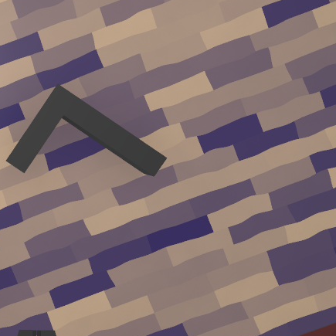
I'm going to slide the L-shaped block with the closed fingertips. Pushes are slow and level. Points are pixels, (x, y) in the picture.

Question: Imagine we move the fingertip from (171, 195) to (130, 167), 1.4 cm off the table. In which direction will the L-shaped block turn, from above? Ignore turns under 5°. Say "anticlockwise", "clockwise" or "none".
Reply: none

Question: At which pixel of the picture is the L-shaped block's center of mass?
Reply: (79, 133)

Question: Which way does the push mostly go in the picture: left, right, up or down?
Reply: left
